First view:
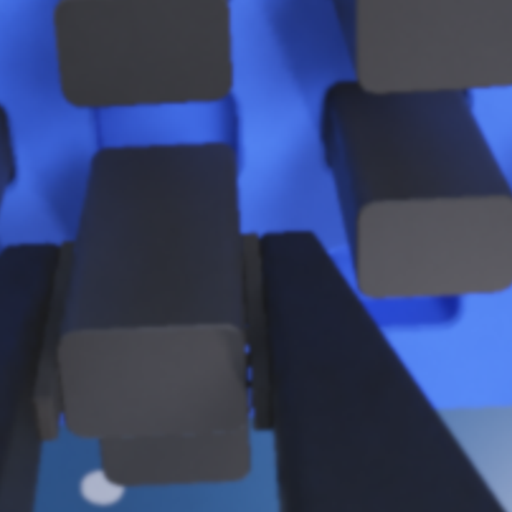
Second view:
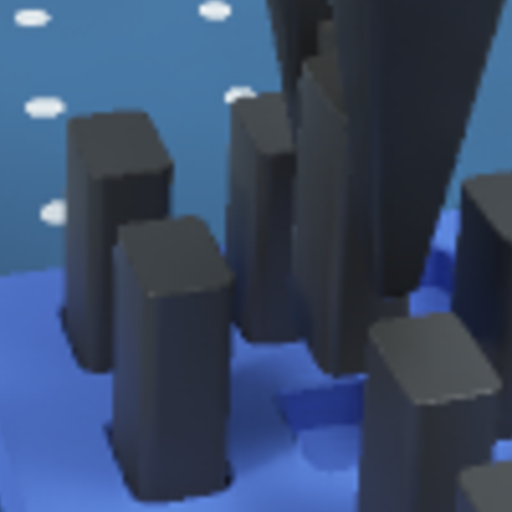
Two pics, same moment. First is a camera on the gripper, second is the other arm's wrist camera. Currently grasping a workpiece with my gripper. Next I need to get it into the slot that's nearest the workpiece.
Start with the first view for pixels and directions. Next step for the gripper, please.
It's lined up and straight, so slide it straight in.
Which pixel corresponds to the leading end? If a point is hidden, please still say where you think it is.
(165, 188)
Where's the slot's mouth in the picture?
(167, 139)
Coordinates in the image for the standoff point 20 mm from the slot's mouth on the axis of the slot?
(163, 212)
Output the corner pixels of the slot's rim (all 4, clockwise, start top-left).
(91, 96), (236, 88), (240, 180), (100, 187)
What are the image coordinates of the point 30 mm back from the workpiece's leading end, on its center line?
(157, 329)
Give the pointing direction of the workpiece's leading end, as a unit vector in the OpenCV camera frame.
[0.00, -0.42, 0.91]
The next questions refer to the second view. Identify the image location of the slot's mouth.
(340, 422)
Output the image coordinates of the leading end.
(346, 337)
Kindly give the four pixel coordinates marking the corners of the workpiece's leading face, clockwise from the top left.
(284, 308), (366, 296), (410, 366), (324, 381)
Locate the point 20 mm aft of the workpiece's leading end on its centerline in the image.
(354, 210)
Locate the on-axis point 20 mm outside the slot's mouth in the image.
(348, 300)
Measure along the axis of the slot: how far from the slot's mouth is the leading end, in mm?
14 mm
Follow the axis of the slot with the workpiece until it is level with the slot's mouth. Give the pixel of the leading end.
(340, 423)
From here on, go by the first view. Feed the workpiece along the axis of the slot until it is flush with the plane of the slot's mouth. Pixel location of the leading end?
(168, 139)
